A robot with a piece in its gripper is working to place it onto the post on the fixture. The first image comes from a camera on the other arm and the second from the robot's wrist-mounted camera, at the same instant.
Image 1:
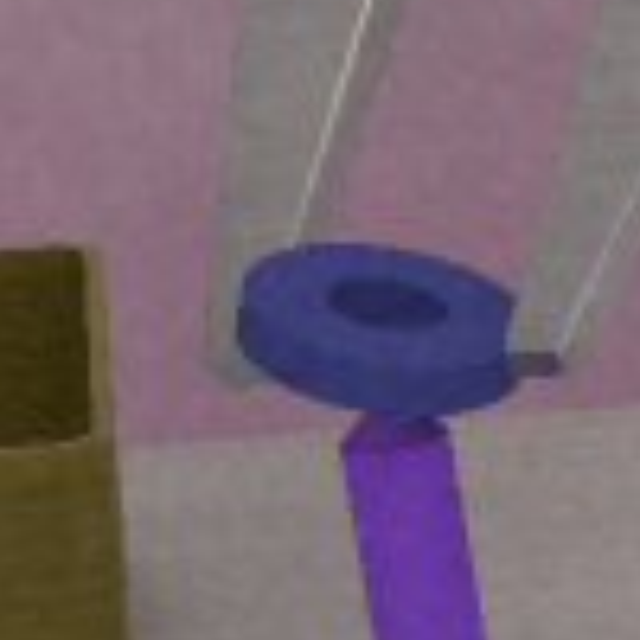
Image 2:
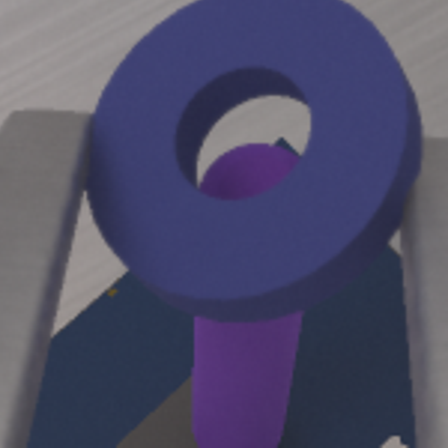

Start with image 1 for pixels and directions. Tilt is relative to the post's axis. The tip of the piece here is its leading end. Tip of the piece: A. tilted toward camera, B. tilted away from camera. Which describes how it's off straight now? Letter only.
B
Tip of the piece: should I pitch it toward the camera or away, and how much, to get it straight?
Toward, 11.7°
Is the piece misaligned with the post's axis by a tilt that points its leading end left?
yes
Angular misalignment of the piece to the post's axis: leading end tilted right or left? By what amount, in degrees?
17.6 degrees left
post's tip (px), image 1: x=390, y=418
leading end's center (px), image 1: x=378, y=353
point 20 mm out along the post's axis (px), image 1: x=347, y=177
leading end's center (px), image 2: x=262, y=159
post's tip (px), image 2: x=259, y=192
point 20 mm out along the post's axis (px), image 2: x=271, y=67
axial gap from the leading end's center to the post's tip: 5.5 mm
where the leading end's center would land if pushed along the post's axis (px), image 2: x=259, y=190
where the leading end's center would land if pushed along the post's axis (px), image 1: x=390, y=418
